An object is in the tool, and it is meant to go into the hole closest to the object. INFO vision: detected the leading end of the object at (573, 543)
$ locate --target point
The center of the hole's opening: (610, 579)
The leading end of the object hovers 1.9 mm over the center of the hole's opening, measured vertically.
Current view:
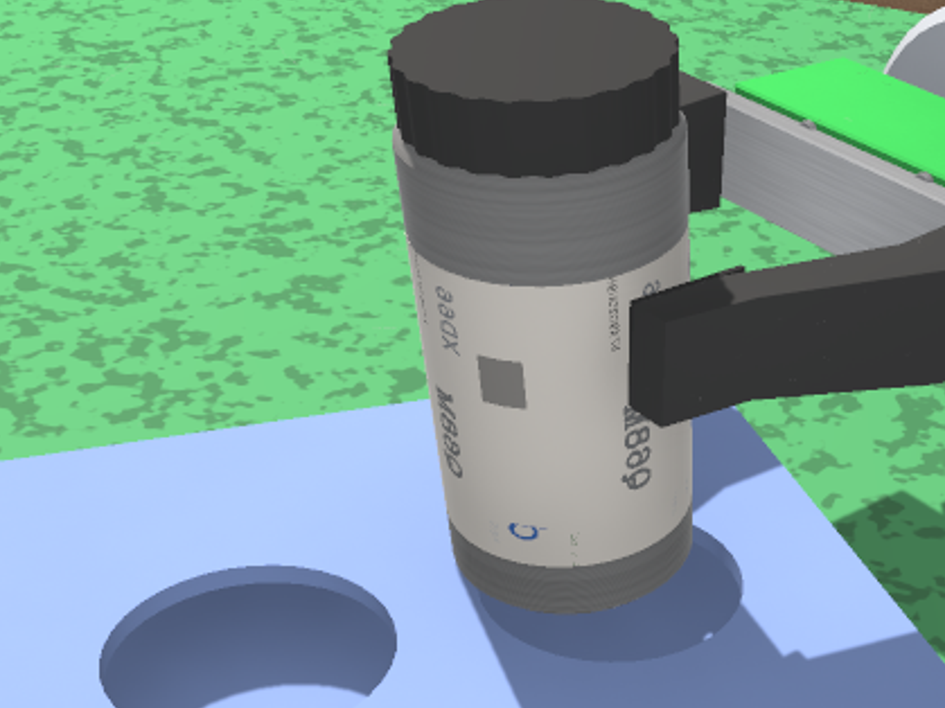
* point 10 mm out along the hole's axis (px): (611, 538)
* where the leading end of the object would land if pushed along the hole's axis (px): (573, 551)
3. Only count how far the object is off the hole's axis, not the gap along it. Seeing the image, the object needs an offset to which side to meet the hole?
The right
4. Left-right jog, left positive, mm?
-8 mm
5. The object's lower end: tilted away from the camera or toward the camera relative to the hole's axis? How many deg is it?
away, 3 deg
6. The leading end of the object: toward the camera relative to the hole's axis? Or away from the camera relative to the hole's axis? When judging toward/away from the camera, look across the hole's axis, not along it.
away
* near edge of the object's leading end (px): (572, 614)
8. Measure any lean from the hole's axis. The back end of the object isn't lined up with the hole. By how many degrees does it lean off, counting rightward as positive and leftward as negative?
-3°
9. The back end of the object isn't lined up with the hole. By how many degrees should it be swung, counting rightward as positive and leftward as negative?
+3°
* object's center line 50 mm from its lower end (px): (556, 330)
